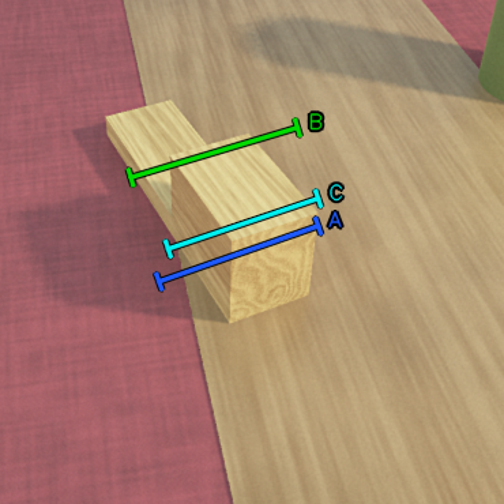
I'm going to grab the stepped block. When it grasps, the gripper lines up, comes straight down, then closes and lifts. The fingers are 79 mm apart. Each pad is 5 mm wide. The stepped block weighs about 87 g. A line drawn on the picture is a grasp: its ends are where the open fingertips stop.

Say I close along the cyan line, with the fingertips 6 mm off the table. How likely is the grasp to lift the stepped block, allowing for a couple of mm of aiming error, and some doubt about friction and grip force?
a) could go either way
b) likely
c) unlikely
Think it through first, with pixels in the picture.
Open fingertips: [168, 248] and [318, 198]
Way in: clear.
The fingers overlap it by 41 mm from their tips.
Width at the pads: 37 mm
Once gripped, the pads press on it head-on.
Weight: about 87 g
Center of mass: [218, 205], 3 mm horizontally from the middle of where it's gripped
The pads can hold that.
Answer: b
